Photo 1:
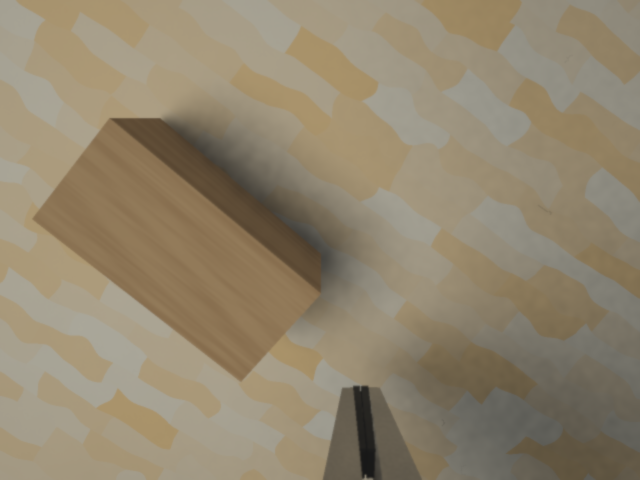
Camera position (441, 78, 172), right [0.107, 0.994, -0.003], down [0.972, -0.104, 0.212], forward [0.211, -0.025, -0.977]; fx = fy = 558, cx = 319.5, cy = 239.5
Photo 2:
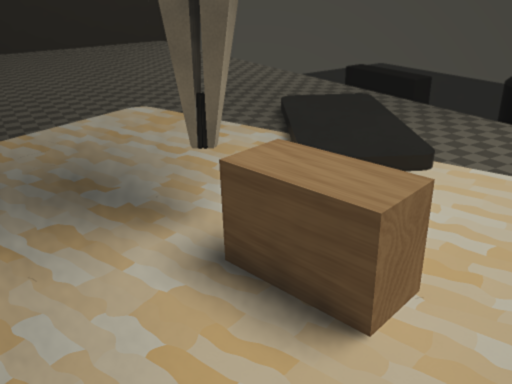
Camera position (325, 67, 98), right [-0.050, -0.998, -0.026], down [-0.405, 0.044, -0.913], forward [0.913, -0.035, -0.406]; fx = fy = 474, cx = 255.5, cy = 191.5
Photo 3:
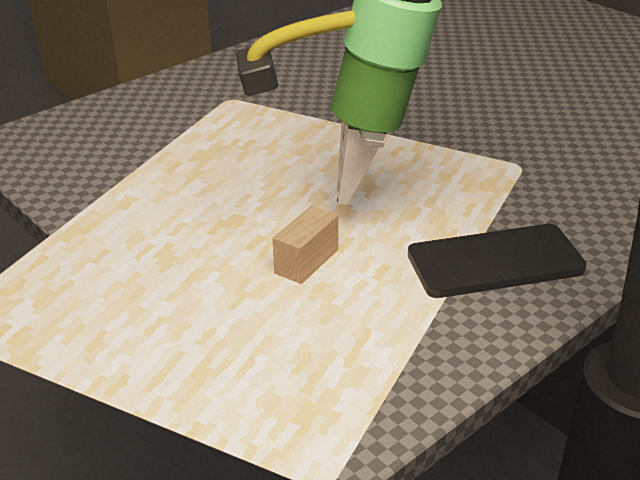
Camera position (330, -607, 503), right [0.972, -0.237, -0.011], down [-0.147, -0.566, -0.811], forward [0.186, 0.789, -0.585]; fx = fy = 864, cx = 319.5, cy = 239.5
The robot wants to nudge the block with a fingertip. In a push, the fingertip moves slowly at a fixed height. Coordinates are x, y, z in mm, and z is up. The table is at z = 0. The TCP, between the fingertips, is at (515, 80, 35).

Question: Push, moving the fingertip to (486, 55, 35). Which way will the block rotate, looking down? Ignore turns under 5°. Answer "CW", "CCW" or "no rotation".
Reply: no rotation

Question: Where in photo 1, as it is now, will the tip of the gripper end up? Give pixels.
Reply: (251, 307)
